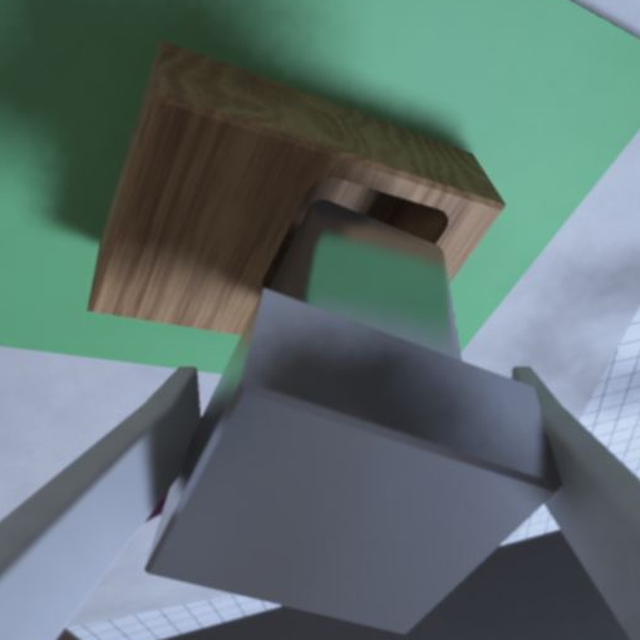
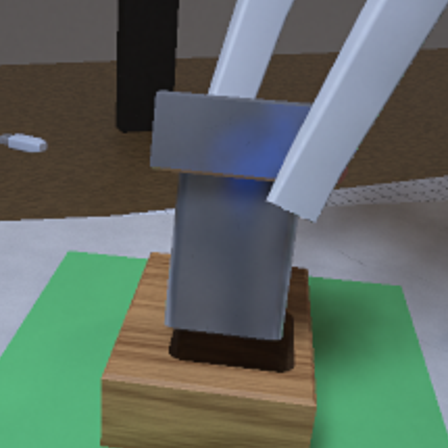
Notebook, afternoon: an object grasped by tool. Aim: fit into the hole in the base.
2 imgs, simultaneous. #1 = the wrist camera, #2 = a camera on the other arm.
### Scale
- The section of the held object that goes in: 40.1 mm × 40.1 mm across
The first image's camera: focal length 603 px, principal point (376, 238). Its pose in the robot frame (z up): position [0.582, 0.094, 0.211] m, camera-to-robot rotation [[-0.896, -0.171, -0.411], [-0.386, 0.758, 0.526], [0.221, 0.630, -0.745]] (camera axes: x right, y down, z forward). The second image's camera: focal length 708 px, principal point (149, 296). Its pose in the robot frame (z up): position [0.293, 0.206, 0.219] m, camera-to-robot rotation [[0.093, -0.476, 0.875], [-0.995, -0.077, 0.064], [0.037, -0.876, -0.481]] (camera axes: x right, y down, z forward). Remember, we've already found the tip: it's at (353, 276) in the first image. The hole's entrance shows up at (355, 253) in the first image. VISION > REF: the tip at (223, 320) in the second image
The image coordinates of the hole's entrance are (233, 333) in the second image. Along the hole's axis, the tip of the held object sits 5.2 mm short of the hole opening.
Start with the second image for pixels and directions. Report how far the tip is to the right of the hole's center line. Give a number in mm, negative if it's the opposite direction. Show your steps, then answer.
Tip at (223, 320), hole at (233, 333)
Gap along the axis ≈ 5.2 mm
Pushed straight in, it lands at (222, 332)
Its miss has a component of 11.3 px to the left
Scale that way ≈ 2.76 px/mm
Offset = 11.3 / 2.76 = 4.1 mm
Final answer: -4.1
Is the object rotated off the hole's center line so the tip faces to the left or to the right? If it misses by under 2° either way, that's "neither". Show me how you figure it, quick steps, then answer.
Tip at (223, 320)
50 mm back along its center line: (240, 181)
If it were straight, that would be at (237, 188)
The difference has a component of 2.1 px to the right
At about 3.0 px/mm, that's 2.1 / 3.0 = 0.7 mm
Its tail end leans asin(0.7 / 50) = 1° that way, so its tip points to the left
Final answer: neither
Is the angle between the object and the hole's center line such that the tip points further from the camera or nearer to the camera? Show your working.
If it were straight, the object would be seen about 60° from end-on
It's seen about 74° from end-on
Its tail end leans 74 - 60 = 14° further from the camera, so its tip points nearer to the camera
Final answer: nearer
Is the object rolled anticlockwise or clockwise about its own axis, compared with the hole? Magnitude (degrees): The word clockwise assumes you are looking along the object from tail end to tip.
1° anticlockwise
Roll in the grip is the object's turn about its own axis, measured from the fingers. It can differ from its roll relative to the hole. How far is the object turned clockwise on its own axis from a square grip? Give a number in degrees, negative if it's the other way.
26
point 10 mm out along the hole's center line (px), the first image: (362, 277)
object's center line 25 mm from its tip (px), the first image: (350, 336)
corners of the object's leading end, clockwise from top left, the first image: (316, 196), (446, 250), (384, 344), (265, 301)
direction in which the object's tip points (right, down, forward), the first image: [0.00, -0.54, 0.84]
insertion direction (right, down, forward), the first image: [-0.22, -0.63, 0.74]
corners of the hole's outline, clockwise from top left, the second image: (181, 298), (293, 311), (294, 374), (165, 358)
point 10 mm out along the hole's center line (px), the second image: (236, 309)
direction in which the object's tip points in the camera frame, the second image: [-0.09, 0.97, 0.25]
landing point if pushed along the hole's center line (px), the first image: (349, 264)
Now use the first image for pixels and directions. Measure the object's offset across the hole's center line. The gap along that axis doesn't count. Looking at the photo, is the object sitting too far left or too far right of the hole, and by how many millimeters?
Too far left, 2.4 mm
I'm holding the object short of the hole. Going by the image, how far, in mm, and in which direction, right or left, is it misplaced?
2.4 mm, left
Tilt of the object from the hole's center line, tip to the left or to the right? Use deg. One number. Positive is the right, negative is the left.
11
